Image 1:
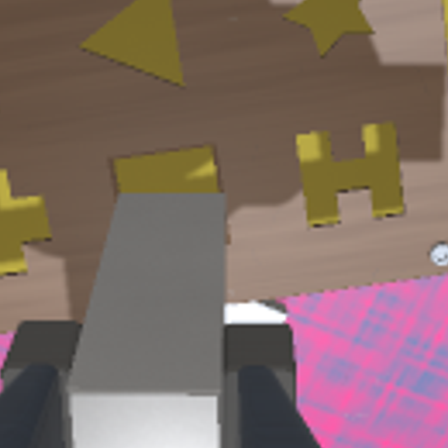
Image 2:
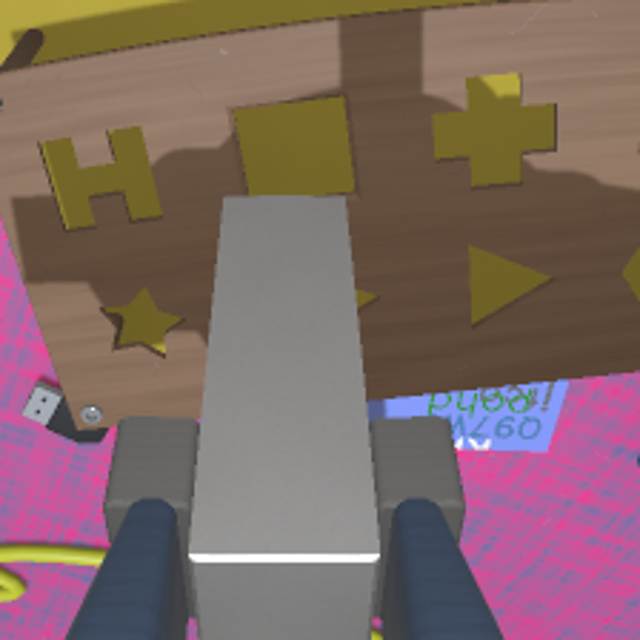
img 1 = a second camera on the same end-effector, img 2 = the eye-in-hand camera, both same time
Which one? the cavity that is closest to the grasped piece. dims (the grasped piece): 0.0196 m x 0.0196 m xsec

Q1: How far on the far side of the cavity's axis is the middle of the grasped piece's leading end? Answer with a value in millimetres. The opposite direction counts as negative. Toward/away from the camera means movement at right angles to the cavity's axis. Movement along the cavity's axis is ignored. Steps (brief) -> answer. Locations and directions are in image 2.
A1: Image 2: tip at (284,245), cavity at (295,154)
Image 1: tip at (173,241), cavity at (169,201)
Let g be the gap along the axis, d the offset away from image 2's camera, and s the offset to the right in image 2
s ≈ -1.8 mm
In image 2 it looks 15.2 mm out along the axis: 0.44 g + 0.9 d + 0.01 s = 15.2
In image 1 it looks 7.5 mm out along the axis: 0.34 g - 0.93 d + 0.12 s = 7.5
Solving: g = 29.5 mm, d = 2.5 mm
Answer: 2.5
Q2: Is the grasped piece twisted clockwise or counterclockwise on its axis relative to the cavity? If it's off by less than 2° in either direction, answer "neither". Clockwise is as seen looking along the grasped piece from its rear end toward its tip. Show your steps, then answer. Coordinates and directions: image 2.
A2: Across its tip, its midline runs from (229,245) to (339,245)
Matched to the cavity, that would run from (229,252) to (339,239)
So it's rolled about 8° clockwise
Answer: clockwise
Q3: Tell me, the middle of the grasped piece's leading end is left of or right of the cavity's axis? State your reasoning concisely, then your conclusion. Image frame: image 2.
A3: Tip at (284,245), cavity at (295,154)
Gap along the axis ≈ 29.2 mm
Pushed straight in, it lands at (285,166)
Its miss has a component of 9.6 px left
Scale that way ≈ 5.21 px/mm
Offset = 9.6 / 5.21 = 1.8 mm
Answer: left
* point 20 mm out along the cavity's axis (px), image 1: (165,235)
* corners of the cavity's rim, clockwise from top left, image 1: (112,161), (211,147), (226,239), (129,252)
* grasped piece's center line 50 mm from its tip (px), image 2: (284,456)
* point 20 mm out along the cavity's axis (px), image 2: (295,205)
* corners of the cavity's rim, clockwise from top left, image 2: (232,112), (343,98), (355,195), (250,207)
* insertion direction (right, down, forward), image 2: [0.01, -0.63, 0.77]
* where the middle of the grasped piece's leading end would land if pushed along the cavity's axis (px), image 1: (178,190)
